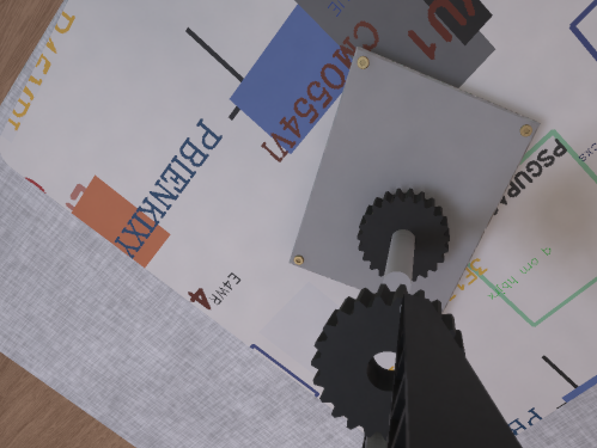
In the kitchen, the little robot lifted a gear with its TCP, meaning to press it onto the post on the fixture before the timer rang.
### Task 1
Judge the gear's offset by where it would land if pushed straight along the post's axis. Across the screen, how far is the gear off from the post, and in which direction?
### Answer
1.7 mm to the right

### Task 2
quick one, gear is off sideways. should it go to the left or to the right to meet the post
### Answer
to the left

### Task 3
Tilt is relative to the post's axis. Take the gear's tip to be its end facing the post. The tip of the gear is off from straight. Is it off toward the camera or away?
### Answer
away

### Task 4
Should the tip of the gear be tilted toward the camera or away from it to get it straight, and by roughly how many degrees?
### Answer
Toward the camera, 12°
